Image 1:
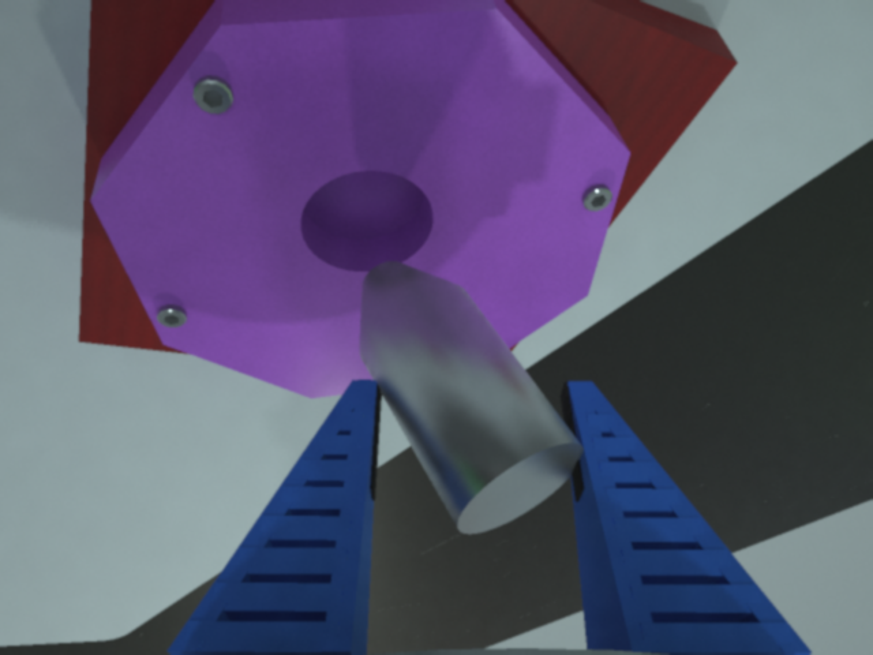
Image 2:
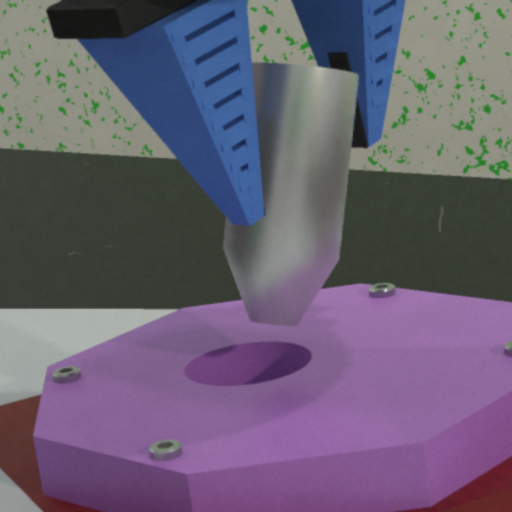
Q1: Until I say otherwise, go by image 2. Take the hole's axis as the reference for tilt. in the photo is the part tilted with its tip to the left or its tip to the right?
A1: left
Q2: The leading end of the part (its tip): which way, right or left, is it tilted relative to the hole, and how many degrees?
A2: Left, 13°
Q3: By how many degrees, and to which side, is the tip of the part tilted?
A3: 13° to the left
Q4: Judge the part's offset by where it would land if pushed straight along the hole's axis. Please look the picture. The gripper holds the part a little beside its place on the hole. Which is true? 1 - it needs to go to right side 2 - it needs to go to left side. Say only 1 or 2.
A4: 2
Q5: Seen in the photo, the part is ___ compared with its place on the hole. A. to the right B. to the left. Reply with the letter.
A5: A
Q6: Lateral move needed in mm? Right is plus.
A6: -6 mm
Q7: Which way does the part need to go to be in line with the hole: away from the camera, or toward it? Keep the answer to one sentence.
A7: It needs to go away from the camera.
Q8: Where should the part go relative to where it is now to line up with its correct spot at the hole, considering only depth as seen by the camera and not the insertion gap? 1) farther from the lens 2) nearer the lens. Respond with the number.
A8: 1
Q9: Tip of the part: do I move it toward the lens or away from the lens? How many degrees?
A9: Away from the lens, 13°
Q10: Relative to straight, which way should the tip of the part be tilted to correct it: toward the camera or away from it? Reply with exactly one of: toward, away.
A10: away
